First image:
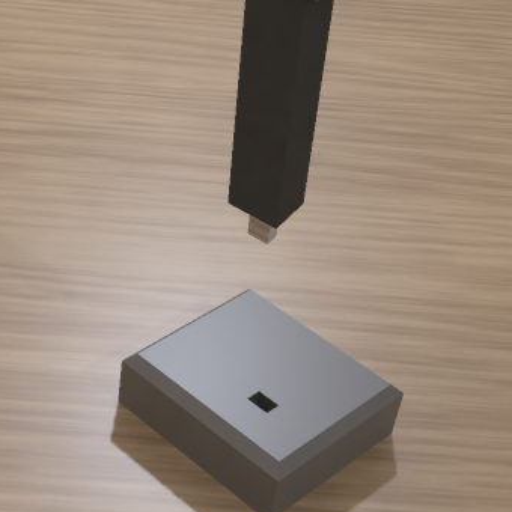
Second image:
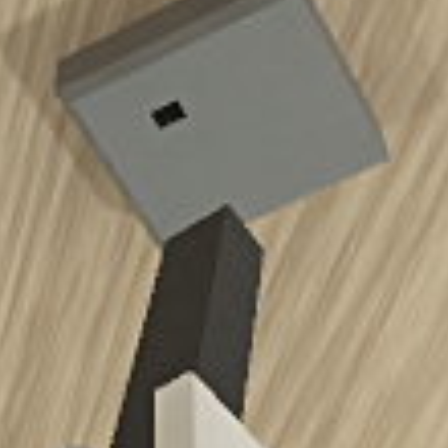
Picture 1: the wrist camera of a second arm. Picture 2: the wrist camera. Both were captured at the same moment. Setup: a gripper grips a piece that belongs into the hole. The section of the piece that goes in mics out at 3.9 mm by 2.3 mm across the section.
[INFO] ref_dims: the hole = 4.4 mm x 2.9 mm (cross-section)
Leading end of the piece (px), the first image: x=261, y=235
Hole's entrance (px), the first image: x=263, y=402
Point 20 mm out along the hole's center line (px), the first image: x=281, y=312
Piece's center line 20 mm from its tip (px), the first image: x=273, y=136
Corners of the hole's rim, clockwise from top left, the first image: x=247, y=398, x=259, y=391, x=278, y=405, x=266, y=412
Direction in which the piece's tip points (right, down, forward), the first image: [0.00, 0.64, 0.77]
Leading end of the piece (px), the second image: x=220, y=218
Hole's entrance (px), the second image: x=168, y=114
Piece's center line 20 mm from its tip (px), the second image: x=203, y=302
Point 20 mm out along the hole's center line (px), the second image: x=168, y=189
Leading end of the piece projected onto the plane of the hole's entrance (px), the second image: x=212, y=97
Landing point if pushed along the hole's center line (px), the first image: x=236, y=379

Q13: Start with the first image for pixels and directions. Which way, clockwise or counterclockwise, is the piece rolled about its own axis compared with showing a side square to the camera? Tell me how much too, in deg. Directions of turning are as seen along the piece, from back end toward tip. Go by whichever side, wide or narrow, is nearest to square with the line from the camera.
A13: 31 deg clockwise

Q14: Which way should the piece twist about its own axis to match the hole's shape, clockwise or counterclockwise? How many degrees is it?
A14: 8 deg clockwise

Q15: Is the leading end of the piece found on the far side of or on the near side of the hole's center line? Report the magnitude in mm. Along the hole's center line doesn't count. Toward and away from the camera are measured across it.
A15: 4.5 mm to the far side

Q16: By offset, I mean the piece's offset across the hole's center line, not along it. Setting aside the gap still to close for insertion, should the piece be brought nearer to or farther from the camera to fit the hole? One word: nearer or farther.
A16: nearer

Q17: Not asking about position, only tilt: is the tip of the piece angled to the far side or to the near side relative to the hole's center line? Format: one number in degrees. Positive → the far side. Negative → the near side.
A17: +9

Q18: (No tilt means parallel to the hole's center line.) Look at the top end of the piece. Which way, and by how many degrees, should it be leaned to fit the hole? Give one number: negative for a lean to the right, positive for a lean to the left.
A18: -2°

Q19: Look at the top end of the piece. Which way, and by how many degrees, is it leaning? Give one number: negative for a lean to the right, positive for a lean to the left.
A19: +2°

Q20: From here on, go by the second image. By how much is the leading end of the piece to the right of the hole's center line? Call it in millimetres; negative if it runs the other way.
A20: +6.4

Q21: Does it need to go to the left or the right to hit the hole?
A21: left
